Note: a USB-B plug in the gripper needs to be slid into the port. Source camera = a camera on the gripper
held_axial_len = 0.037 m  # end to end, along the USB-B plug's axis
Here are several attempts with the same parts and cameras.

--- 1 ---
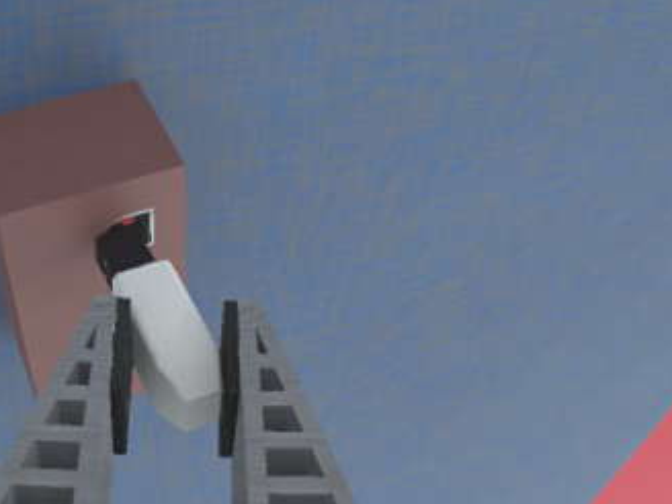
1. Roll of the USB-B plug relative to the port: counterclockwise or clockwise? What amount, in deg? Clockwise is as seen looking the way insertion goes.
2.4° clockwise
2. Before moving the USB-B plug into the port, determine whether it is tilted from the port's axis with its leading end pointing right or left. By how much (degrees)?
2.4° left
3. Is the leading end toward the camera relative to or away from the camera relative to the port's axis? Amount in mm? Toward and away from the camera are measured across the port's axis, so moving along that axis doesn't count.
1.0 mm toward

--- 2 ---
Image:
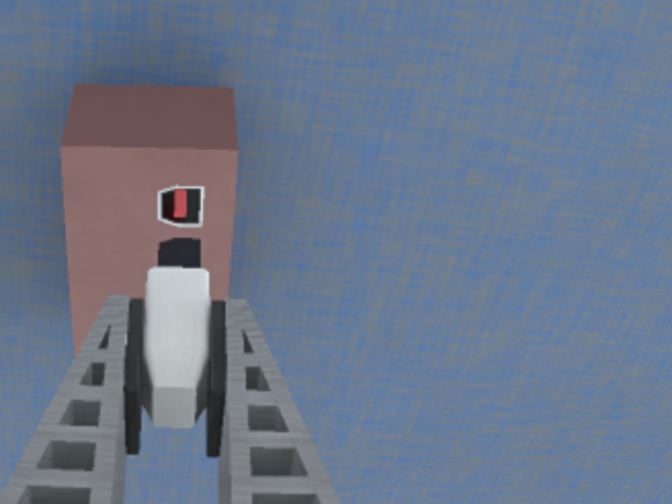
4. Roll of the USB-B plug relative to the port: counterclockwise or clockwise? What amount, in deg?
0.1° clockwise
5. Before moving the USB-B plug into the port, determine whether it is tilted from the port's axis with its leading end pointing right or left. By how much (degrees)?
0.1° right
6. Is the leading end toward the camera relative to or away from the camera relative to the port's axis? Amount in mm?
0.0 mm

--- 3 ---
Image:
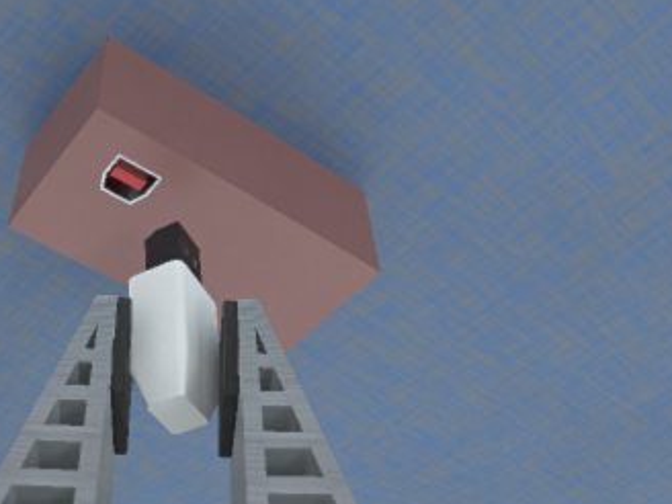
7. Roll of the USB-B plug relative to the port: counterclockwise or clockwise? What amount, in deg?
27.1° clockwise
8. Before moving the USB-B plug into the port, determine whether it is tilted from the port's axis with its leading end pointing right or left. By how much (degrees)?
3.4° left
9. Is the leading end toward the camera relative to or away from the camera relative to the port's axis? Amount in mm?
5.3 mm away

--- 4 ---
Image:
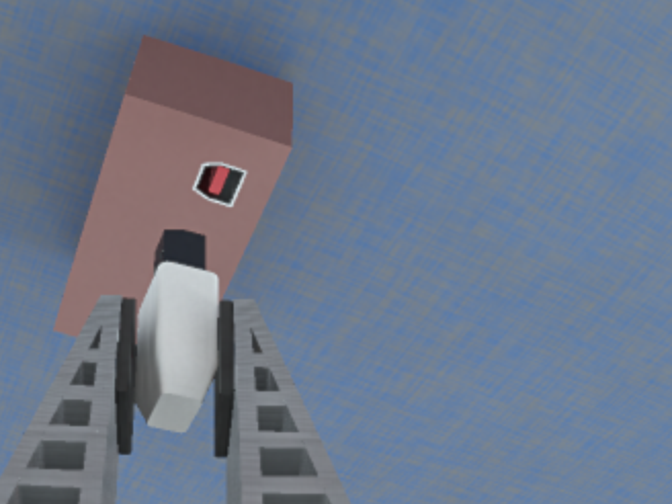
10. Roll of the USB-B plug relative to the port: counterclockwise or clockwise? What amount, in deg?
1.5° clockwise
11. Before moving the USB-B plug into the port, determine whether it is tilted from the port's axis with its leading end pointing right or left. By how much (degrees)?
5.3° left
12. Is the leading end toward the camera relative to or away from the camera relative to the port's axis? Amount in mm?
0.0 mm

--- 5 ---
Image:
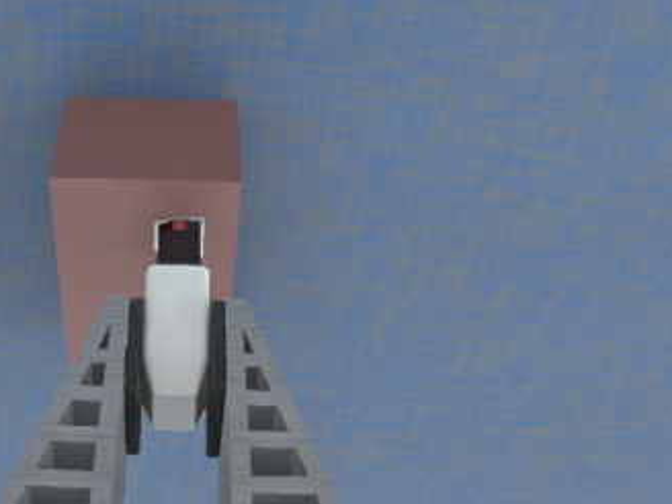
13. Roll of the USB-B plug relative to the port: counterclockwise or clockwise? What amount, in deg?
0.0°
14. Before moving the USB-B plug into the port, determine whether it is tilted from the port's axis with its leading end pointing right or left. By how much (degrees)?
0.0°
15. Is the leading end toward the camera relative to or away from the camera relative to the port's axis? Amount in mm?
0.0 mm

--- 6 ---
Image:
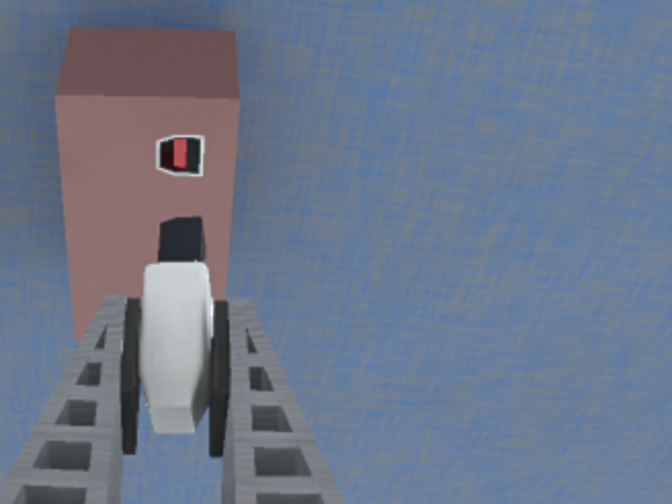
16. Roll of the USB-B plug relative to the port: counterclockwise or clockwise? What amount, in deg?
7.0° counterclockwise
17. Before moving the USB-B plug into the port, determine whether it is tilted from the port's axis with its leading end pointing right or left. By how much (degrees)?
1.4° right
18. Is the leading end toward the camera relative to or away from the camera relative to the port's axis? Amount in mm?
4.1 mm away

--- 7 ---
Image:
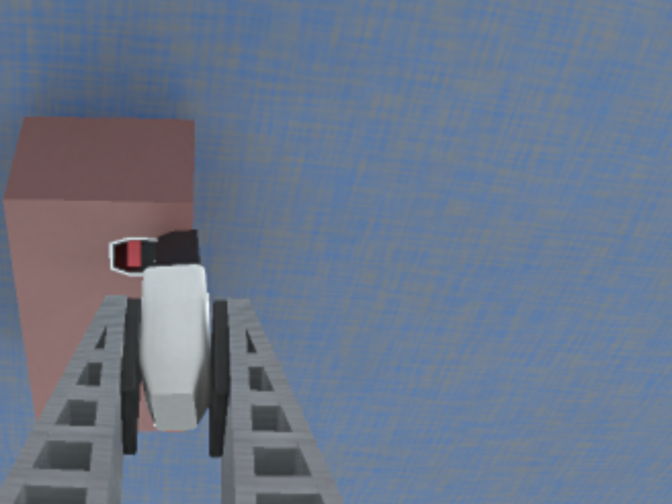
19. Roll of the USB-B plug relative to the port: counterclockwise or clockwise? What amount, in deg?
6.8° counterclockwise
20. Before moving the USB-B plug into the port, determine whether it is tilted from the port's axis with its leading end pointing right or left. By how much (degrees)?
0.1° left
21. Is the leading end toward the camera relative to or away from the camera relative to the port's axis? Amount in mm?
3.2 mm toward

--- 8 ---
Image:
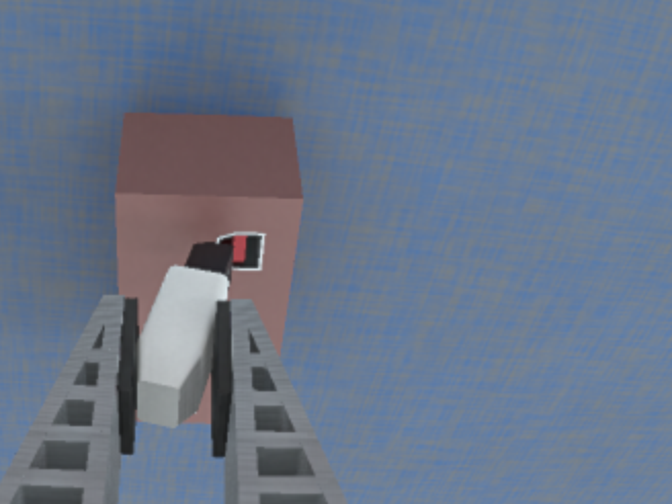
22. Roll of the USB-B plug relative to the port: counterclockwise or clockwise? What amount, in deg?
0.0°
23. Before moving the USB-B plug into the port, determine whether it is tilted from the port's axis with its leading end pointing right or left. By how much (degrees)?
12.8° right
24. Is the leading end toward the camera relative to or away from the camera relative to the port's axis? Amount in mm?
2.3 mm toward
